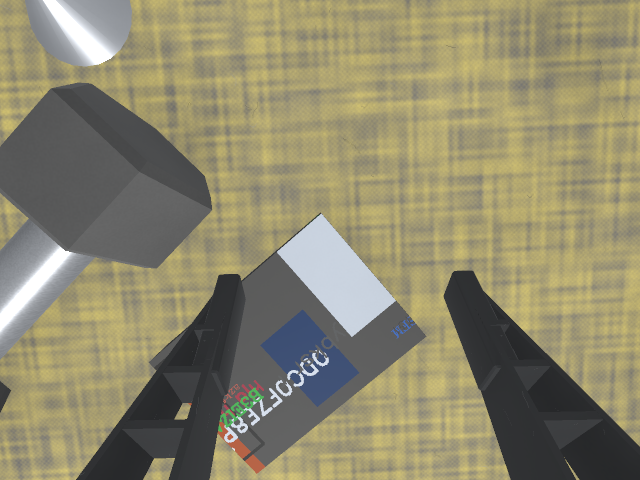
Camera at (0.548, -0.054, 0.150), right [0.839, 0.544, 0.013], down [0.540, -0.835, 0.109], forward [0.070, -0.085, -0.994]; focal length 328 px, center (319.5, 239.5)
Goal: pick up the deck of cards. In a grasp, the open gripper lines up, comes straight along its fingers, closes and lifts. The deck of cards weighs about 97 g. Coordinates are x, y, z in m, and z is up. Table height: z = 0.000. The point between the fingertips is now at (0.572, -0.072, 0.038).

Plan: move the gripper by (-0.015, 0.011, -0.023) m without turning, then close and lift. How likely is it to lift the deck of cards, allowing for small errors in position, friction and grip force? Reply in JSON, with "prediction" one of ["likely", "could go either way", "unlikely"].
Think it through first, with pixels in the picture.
Open fingertips: (237, 232) and (410, 230)
Their height above the table: 0.015 m
Way in: clear.
The fingers overlap it by 0.009 m from their tips.
They meet a corner or a slope.
That's too steep for friction to hold.
Answer: {"prediction": "unlikely"}

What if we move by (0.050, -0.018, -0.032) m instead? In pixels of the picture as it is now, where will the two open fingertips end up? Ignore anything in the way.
(332, 360) and (486, 357)

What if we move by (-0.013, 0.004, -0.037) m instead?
(241, 243) and (396, 241)

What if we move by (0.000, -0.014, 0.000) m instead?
(222, 319) and (424, 315)

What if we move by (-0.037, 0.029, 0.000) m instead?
(193, 154) and (406, 152)

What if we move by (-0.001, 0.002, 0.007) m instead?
(239, 285) and (456, 282)

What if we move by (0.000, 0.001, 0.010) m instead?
(237, 293) and (461, 289)

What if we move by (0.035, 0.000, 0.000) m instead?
(328, 339) and (527, 336)
